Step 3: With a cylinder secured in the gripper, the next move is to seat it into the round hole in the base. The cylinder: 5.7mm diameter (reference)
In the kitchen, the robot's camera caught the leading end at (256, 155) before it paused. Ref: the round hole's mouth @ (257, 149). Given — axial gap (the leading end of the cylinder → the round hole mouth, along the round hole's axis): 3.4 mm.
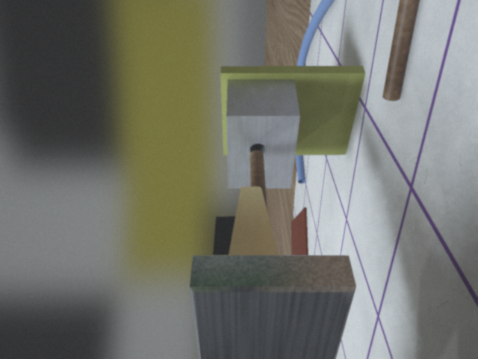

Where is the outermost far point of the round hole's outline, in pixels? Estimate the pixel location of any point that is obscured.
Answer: (258, 155)
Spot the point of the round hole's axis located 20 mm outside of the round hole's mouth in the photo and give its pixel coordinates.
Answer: (259, 185)
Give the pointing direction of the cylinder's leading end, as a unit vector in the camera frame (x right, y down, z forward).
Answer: [0.00, -0.65, 0.76]
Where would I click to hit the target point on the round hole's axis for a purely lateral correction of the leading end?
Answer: (258, 155)
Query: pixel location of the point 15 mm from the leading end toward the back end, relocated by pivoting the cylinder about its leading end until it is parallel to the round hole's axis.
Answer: (257, 182)
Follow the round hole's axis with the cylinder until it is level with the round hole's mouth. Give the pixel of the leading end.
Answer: (256, 149)
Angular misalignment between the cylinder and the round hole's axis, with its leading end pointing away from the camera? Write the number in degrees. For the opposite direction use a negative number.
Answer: 6.5
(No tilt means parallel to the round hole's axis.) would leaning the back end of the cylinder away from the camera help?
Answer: yes
